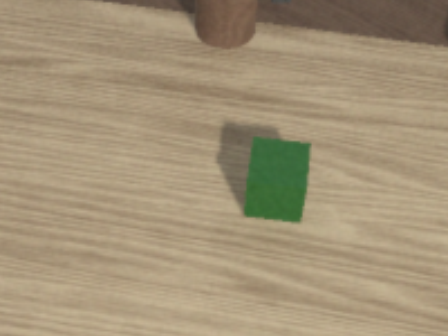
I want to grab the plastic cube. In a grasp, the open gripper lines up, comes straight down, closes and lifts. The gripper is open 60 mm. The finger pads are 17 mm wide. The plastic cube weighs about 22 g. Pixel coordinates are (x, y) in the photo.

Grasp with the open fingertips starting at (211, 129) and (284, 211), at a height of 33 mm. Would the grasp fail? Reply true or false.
true
